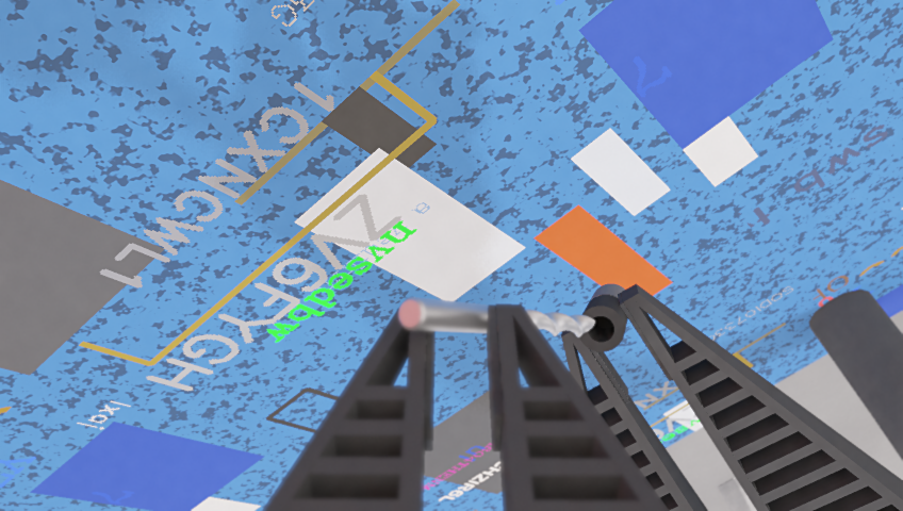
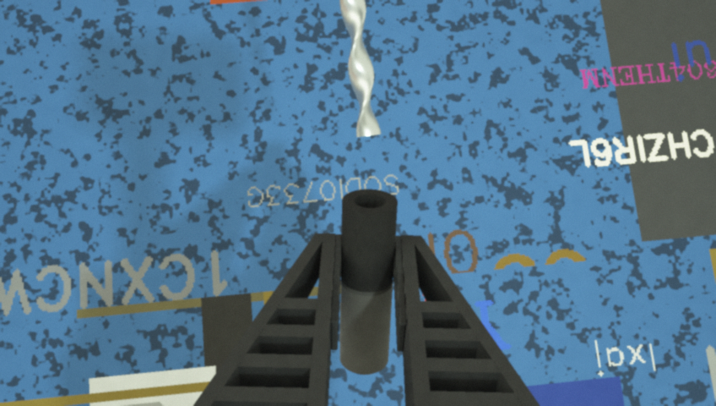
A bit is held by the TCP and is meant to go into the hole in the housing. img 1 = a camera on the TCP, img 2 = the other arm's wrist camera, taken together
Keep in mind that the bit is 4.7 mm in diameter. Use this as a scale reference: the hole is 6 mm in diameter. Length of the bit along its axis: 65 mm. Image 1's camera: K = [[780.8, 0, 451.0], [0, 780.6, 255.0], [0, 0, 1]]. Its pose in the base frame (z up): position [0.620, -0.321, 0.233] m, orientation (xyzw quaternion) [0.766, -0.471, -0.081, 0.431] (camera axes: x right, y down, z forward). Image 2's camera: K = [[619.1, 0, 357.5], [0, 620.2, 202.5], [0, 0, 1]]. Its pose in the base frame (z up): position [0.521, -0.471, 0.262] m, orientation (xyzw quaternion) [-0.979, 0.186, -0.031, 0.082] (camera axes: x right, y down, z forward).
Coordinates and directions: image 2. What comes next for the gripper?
Tilt the bit's back end 9° to the right and 19° nearer to the camera, pivoting on its leading end. Shift the bit 0.6 mm to the right and 3.6 mm nearer to the camera. Then guide it straight in.
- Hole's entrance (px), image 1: (600, 329)
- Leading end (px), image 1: (585, 326)
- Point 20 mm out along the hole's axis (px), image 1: (593, 347)
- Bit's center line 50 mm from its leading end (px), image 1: (463, 317)
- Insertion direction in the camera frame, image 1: [0.26, -0.10, 0.96]
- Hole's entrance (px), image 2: (369, 200)
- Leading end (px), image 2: (368, 135)
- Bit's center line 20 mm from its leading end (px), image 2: (355, 26)
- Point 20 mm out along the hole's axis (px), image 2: (373, 98)
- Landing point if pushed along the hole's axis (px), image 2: (366, 192)
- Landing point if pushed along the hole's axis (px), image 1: (590, 316)
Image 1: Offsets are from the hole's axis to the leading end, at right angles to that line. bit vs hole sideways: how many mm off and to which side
2.4 mm, left
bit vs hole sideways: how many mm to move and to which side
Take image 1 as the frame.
2.4 mm, right
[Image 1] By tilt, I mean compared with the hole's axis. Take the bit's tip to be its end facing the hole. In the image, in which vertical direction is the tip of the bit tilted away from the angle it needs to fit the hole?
Down
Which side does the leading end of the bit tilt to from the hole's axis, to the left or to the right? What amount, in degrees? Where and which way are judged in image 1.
Right, 17°
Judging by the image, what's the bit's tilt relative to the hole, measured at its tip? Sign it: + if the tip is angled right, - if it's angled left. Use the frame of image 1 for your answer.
17°
